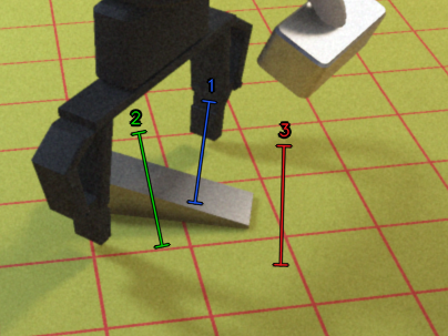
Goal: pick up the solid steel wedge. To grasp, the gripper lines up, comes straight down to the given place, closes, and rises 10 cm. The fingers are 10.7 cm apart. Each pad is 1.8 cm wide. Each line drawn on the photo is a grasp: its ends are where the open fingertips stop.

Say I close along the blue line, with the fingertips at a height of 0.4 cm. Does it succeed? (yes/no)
no
